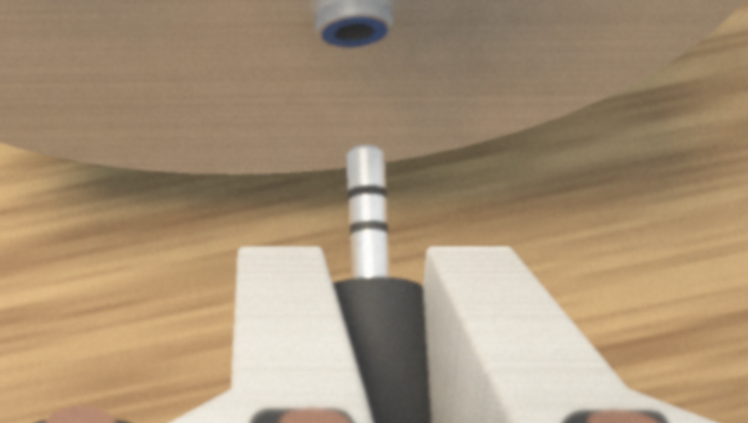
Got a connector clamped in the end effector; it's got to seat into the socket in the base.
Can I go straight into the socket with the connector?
Not yet. Shift the connector 5.9 mm nearer to the camera. Then guide it straight in.
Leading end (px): (365, 149)
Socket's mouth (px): (354, 32)
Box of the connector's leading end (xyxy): [352, 145, 378, 154]
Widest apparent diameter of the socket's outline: 40 px
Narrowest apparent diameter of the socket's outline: 18 px
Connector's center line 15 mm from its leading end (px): (372, 301)
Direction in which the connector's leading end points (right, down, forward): [0.03, -0.95, 0.32]
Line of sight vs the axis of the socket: 63 degrees
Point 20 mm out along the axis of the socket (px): (366, 234)
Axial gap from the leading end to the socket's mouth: 9.6 mm
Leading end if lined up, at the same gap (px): (359, 126)
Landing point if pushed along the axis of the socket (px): (359, 59)
